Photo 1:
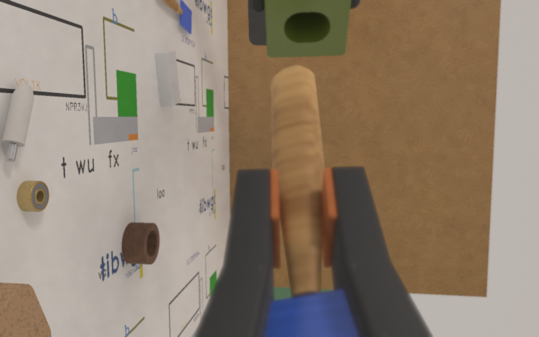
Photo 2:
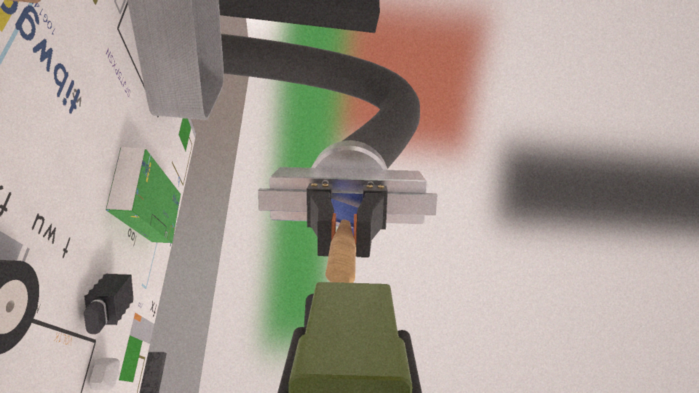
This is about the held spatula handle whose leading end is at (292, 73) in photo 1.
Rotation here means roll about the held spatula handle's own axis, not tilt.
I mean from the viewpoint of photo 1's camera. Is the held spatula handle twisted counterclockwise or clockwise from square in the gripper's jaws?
Counterclockwise

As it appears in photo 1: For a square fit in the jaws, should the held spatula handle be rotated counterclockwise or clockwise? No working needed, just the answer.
Clockwise
